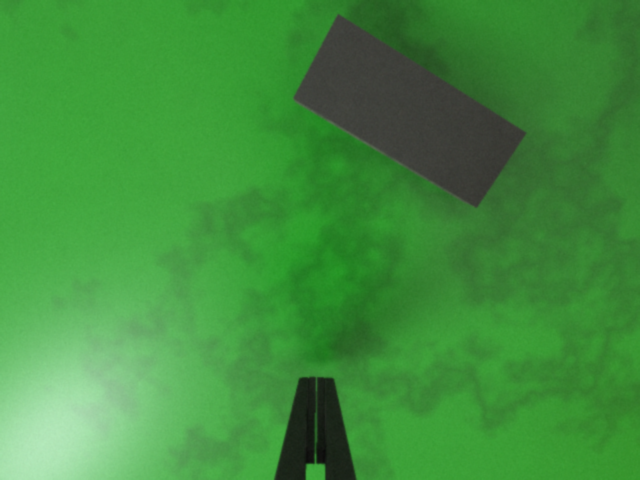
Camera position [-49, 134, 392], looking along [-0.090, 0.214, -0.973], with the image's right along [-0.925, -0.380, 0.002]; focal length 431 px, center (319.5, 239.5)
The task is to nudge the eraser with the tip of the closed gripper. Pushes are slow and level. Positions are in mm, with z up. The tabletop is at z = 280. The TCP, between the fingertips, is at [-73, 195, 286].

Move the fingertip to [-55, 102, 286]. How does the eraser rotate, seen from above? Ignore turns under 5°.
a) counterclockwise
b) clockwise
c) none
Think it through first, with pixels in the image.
The push goes from [316, 383] to [396, 15].
In the image, it goes mostly up.
The center of mass is at [406, 116].
The push's line passes left of the center of mass.
Pushing up, left of the center of mass, turns it clockwise.
Answer: b

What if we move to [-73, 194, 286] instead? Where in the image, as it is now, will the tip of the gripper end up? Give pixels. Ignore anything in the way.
[318, 379]
